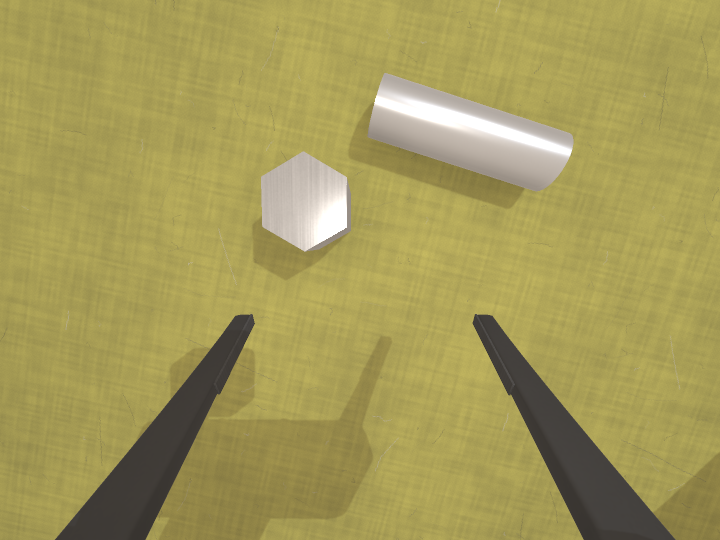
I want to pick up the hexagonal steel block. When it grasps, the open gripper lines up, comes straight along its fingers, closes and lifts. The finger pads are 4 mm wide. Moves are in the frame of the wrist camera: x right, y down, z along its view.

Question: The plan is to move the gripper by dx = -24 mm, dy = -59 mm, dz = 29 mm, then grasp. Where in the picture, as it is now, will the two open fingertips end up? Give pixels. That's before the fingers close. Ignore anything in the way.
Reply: (223, 175) and (393, 174)

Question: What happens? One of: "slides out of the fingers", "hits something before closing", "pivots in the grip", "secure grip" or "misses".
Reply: secure grip

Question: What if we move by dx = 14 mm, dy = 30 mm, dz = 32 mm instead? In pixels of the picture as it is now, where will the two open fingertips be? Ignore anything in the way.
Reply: (309, 371) and (475, 372)

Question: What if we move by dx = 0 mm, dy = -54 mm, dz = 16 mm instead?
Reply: (268, 177) and (457, 176)

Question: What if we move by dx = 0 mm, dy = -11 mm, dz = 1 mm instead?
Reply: (254, 287) and (472, 286)

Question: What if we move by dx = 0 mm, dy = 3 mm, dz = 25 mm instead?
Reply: (275, 316) and (450, 316)

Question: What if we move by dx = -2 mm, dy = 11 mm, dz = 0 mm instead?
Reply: (248, 350) and (468, 350)

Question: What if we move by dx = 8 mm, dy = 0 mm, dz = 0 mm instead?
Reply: (276, 318) and (496, 318)

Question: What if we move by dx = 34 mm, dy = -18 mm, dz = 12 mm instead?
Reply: (353, 267) and (550, 267)
